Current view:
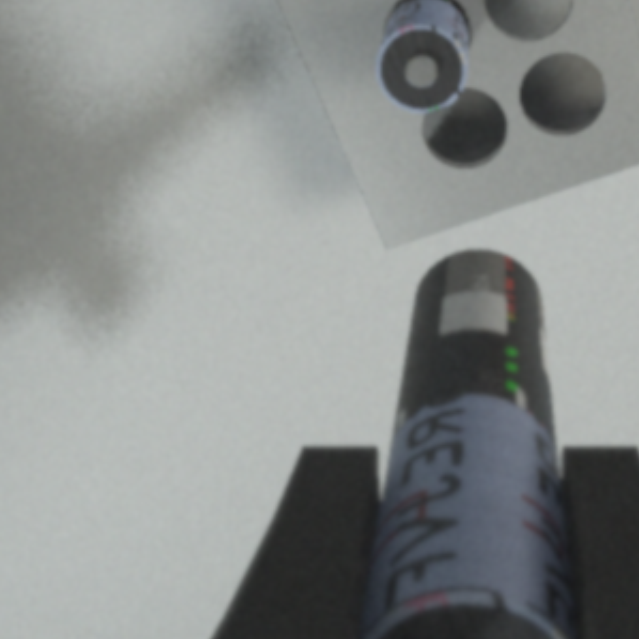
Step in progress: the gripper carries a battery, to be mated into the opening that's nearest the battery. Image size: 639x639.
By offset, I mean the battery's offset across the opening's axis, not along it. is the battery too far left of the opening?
no
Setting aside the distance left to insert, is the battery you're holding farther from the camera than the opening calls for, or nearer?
Nearer
